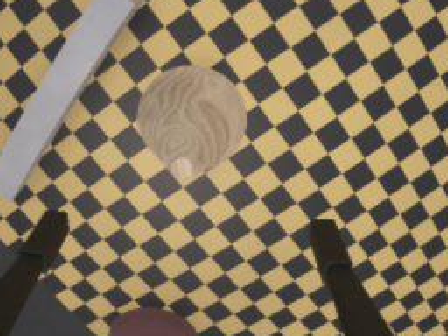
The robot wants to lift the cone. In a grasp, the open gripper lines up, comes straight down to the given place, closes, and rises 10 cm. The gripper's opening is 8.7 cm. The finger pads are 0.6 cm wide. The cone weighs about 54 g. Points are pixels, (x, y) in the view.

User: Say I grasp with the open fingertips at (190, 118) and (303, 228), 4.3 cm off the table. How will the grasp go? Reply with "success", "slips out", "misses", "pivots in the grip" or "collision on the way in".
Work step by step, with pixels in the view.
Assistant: Way in: a finger hits the cone at (183, 128).
Answer: collision on the way in
